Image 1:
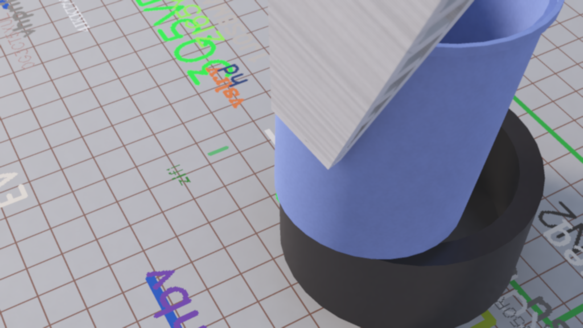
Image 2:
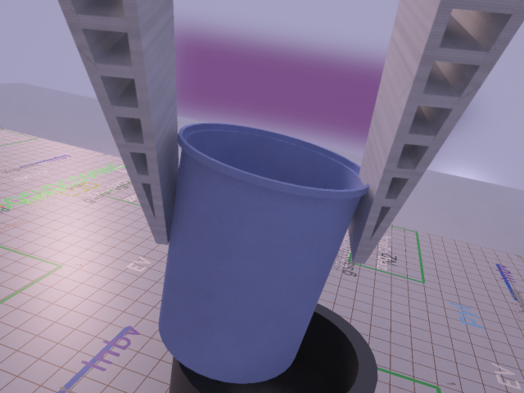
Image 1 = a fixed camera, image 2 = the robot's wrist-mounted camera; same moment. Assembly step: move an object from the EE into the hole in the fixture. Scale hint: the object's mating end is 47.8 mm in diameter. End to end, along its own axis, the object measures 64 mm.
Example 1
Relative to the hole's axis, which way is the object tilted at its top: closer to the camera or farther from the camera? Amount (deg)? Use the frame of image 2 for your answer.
closer, 1°

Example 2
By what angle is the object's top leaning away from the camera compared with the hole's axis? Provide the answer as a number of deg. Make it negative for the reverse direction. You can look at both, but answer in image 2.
-1

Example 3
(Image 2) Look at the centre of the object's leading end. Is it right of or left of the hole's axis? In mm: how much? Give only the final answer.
left, 17 mm

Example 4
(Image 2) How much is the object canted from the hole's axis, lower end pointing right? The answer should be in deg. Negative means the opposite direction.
-5
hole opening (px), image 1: (410, 156)
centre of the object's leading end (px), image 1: (369, 183)
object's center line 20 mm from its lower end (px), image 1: (382, 124)
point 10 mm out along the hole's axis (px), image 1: (415, 130)
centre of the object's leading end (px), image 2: (229, 329)
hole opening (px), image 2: (276, 344)
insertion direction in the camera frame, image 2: [-0.16, 0.93, 0.32]
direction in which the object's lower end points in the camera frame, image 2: [-0.24, 0.91, 0.33]
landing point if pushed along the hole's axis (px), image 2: (228, 337)
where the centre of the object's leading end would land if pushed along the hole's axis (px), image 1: (368, 191)
